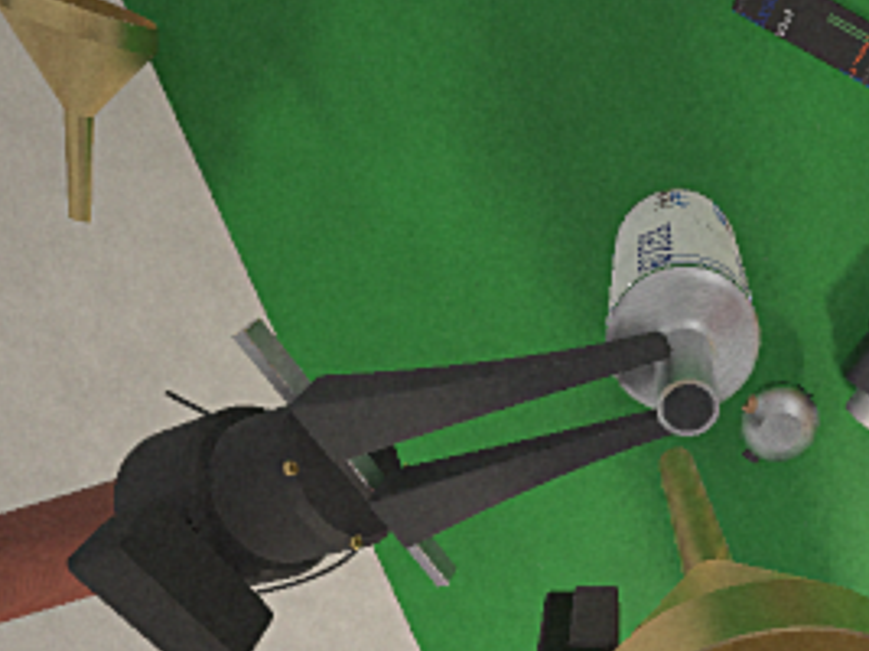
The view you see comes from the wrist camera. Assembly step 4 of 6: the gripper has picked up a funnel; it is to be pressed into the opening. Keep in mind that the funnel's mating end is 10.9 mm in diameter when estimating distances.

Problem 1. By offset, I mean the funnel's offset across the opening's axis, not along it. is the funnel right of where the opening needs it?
no
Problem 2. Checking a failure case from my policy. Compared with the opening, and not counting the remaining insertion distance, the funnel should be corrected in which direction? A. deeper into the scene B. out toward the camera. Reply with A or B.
B
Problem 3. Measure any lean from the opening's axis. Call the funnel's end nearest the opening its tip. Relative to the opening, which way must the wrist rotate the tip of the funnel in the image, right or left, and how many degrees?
Right, 7.6 degrees
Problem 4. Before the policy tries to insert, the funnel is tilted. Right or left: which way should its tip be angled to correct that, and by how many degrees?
Right, 7.6 degrees
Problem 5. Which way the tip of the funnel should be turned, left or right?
It should be turned to the right.
